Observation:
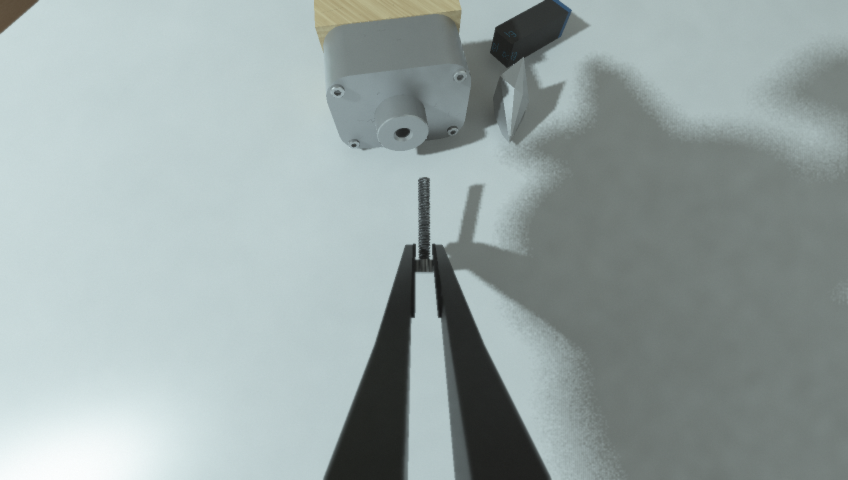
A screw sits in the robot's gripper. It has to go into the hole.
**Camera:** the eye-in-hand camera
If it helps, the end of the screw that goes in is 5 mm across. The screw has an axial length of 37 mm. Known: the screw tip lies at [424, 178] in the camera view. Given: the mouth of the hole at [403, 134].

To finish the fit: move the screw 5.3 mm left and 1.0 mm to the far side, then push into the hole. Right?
Not yet. Tilt the screw's back end 9° right and 12° to the near side, pivoting on its leading end. Then make that move, and guide it straight in.
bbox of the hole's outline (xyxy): [396, 129, 410, 139]
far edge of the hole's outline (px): [404, 139]
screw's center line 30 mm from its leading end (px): [424, 254]
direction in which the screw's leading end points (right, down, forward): [0.00, -0.99, 0.14]
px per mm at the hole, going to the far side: 1.6
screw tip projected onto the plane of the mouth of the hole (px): [415, 131]
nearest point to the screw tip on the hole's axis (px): [411, 182]
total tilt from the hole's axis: 15°
